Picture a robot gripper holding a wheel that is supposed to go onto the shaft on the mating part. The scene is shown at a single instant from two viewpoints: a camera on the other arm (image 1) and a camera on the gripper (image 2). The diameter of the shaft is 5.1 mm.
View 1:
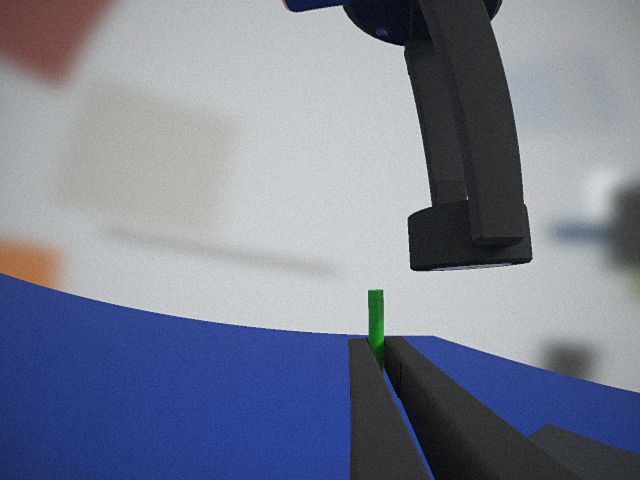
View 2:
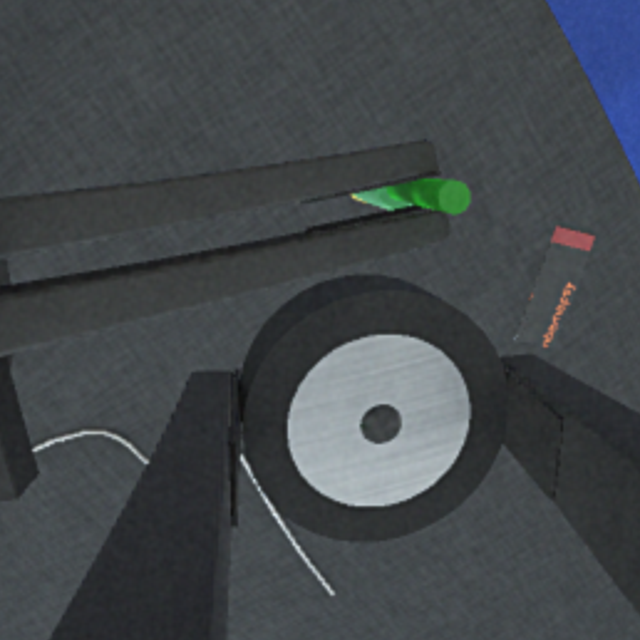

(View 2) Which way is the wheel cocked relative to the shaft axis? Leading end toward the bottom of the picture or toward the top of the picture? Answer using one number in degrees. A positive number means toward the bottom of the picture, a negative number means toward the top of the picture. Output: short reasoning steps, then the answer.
Leading end at (358, 390)
10 mm back along its center line: (373, 413)
If it were straight, that would be at (369, 413)
The difference has a component of 0.3 px toward the top of the picture
At about 7.04 px/mm, that's 0.3 / 7.04 = 0.0 mm
Its back end leans asin(0.0 / 10) = 0° that way
Answer: 0
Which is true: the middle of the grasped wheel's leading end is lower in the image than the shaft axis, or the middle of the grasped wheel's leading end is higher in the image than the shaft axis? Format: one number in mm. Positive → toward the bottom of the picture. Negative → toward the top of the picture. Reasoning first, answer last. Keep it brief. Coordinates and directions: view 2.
Leading end at (358, 390), shaft at (454, 197)
Gap along the axis ≈ 6.1 mm
Pushed straight on, it lands at (353, 378)
Its miss has a component of 179.1 px toward the bottom of the picture
Scale that way ≈ 6.51 px/mm
Offset = 179.1 / 6.51 = 27.5 mm
Answer: 27.5
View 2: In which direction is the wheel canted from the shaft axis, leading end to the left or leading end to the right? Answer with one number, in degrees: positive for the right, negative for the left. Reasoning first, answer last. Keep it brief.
Leading end at (358, 390)
10 mm back along its center line: (373, 413)
If it were straight, that would be at (369, 413)
The difference has a component of 4.2 px to the right
At about 7.53 px/mm, that's 4.2 / 7.53 = 0.6 mm
Its back end leans asin(0.6 / 10) = 3° that way, so its leading end points to the left
Answer: -3
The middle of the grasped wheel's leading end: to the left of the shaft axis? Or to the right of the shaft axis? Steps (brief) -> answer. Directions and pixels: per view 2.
Leading end at (358, 390), shaft at (454, 197)
Gap along the axis ≈ 6.1 mm
Pushed straight on, it lands at (353, 378)
Its miss has a component of 97.8 px to the left
Scale that way ≈ 6.46 px/mm
Offset = 97.8 / 6.46 = 15.1 mm
Answer: Left
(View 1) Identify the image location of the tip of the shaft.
(375, 289)
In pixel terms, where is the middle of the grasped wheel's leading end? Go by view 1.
(471, 267)
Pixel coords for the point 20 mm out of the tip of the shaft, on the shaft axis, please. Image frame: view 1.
(373, 228)
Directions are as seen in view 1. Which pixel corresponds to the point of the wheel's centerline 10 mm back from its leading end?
(468, 231)
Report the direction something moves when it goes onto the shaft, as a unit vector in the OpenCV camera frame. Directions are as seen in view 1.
[0.03, 1.00, -0.08]
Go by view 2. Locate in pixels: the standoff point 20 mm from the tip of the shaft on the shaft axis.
(498, 204)
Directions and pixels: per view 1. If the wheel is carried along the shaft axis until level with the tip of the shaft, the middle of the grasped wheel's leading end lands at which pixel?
(472, 289)
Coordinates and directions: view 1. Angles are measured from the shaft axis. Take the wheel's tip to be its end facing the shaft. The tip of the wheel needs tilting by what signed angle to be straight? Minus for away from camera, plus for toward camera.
-3°
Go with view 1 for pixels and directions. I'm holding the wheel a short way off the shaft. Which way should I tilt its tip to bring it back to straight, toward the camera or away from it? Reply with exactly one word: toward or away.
away
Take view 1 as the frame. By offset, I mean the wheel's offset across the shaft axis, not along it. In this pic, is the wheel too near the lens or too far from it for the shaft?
Too near
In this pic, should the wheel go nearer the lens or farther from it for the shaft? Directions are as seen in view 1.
Farther
